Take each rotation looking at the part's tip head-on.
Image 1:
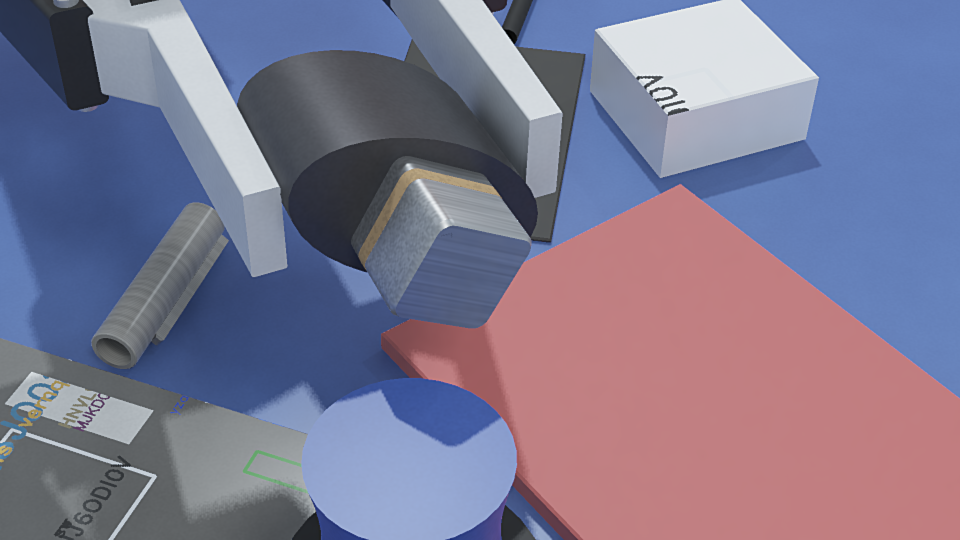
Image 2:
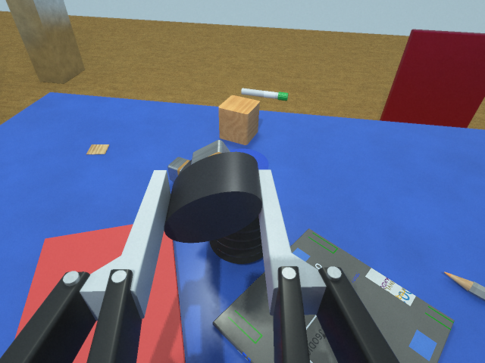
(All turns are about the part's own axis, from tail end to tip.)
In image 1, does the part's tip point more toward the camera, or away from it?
toward
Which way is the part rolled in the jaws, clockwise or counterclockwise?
clockwise
